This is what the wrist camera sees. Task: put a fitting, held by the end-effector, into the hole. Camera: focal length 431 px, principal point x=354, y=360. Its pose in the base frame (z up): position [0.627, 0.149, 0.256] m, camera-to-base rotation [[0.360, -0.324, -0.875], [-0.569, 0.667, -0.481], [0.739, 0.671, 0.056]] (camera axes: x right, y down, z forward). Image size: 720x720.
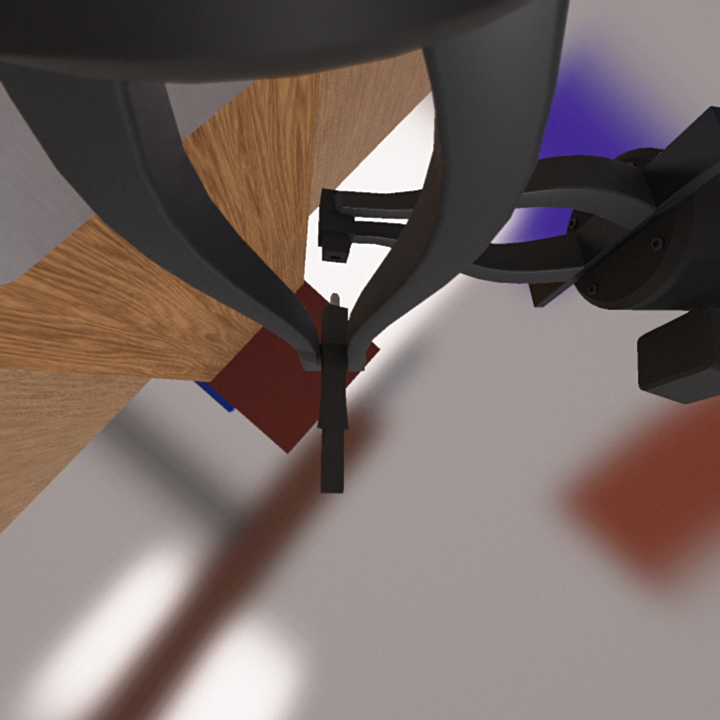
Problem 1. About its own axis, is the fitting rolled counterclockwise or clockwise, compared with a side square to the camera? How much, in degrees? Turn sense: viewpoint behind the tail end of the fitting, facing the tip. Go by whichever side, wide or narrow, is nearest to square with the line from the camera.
Unclear from this view: probably between 46 degrees clockwise and 6 degrees clockwise. I'd look again from closer, or from another side.
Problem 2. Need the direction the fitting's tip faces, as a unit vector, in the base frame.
[0.00, -0.79, -0.61]
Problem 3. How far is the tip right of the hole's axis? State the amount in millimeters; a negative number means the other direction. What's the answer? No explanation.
0.2
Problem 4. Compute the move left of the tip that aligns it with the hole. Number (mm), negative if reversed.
0.2
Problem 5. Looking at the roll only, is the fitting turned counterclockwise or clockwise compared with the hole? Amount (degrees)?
Unclear from this view: somewhere between 36 degrees clockwise and 4 degrees counterclockwise. A closer look or another angle would help.
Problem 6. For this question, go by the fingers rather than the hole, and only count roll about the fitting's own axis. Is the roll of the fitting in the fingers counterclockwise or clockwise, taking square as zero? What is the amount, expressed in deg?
Hard to tell from this view: probably between 33 degrees clockwise and 7 degrees counterclockwise. I'd look again from closer, or from another side.
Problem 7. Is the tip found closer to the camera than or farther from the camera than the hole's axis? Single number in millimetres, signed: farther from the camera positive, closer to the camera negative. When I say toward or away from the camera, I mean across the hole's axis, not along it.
-1.1
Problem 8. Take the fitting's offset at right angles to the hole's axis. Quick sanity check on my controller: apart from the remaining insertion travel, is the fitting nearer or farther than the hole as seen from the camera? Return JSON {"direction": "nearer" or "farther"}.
{"direction": "nearer"}
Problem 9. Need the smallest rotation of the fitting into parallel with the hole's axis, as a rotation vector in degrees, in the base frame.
[0, 0, 0]
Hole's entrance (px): x=335, y=257
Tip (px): x=335, y=293
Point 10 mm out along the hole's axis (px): x=334, y=282
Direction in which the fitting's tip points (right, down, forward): [0.00, -0.94, 0.35]
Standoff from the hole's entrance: 14.7 mm
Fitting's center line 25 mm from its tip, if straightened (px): x=333, y=363
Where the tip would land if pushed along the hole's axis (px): x=336, y=255
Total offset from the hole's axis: 1.1 mm
